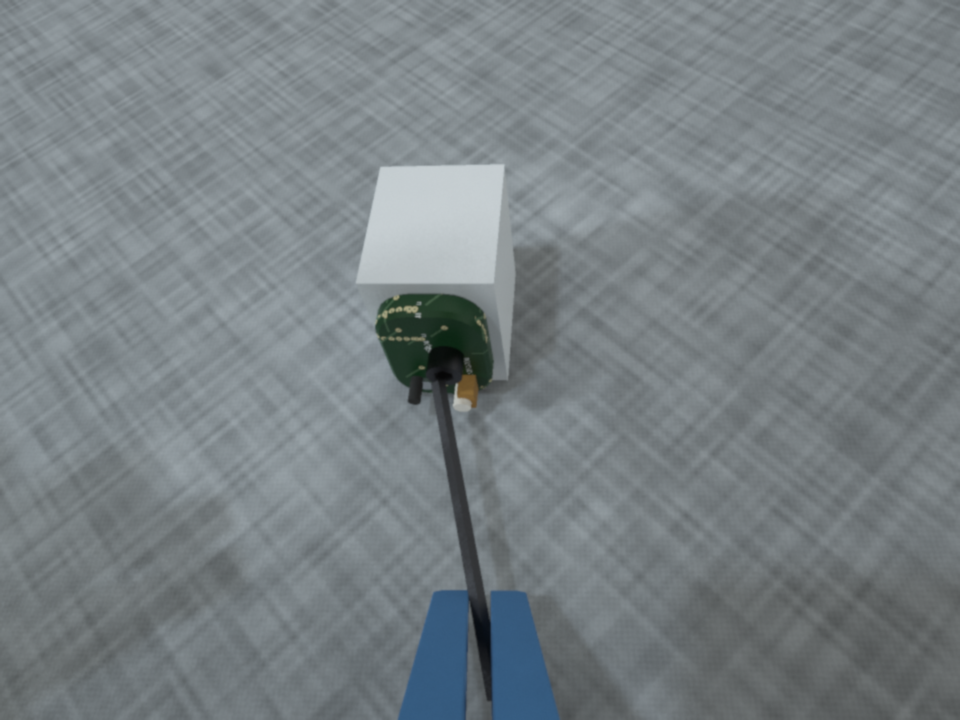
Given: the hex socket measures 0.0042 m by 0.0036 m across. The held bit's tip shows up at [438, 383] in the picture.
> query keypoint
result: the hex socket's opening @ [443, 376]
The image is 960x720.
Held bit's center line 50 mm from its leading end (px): [479, 609]
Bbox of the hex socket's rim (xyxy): [435, 371, 452, 380]
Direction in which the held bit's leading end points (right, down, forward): [-0.19, -0.86, 0.47]
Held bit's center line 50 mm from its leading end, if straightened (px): [408, 611]
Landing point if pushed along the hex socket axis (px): [438, 381]
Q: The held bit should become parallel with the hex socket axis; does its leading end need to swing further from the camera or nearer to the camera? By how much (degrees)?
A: Further, 0.4°
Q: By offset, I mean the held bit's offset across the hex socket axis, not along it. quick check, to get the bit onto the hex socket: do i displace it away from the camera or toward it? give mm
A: toward the camera, 2.6 mm
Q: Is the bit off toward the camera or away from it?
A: away
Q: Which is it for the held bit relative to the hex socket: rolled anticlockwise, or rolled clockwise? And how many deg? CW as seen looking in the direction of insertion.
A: Unclear from this view: probably between 19.0° clockwise and 10.0° anticlockwise. A closer look or another angle would help.
